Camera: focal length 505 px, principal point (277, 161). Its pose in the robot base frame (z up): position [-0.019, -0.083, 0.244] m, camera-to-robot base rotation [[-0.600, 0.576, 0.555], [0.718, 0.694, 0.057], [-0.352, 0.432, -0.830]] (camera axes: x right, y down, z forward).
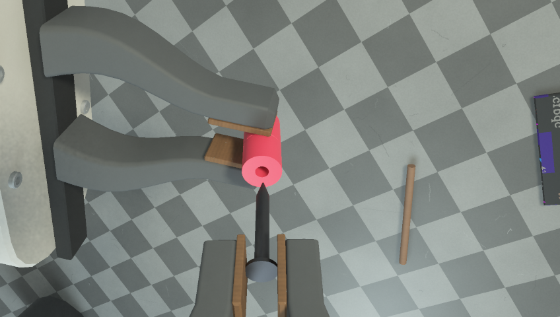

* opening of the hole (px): (262, 171)
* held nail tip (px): (263, 183)
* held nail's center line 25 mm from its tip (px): (261, 257)
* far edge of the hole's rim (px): (262, 177)
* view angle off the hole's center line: 38.9°
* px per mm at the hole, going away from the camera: 2.8
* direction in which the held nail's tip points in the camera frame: [-0.01, -0.64, 0.77]
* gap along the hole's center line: 8 mm
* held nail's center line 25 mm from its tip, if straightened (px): (263, 254)
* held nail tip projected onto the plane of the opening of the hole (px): (263, 165)
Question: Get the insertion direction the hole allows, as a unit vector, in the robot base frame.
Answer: [0.10, -0.40, -0.91]
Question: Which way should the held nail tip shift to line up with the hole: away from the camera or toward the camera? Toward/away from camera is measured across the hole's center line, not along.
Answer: away
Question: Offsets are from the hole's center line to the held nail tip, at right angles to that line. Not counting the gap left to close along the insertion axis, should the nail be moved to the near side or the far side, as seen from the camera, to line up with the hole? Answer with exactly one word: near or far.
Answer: far
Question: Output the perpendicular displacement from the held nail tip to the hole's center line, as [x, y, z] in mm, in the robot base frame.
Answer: [2.0, 1.1, -0.2]
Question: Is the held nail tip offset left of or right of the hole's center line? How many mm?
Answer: 0 mm
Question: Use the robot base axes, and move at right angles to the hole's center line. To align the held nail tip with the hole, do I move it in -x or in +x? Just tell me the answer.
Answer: +x
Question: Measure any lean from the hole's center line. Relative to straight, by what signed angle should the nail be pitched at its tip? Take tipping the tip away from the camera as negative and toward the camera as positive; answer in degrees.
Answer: -2.2°
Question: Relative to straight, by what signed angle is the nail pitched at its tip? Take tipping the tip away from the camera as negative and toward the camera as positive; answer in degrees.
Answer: +2.2°
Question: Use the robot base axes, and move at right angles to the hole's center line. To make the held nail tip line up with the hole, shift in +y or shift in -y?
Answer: +y
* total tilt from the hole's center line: 2.3°
